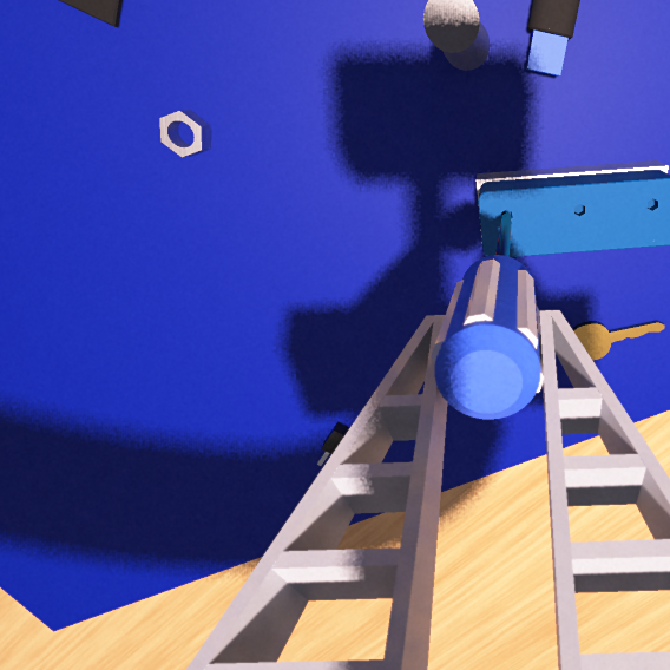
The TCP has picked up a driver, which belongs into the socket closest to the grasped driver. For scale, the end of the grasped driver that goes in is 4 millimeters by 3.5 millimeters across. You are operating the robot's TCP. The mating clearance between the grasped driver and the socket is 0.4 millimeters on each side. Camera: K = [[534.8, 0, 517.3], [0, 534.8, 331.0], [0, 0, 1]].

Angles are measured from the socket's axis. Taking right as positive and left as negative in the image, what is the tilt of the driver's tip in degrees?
3°

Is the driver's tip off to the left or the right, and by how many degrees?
The right, 3°

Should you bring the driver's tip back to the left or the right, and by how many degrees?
The left, 3°
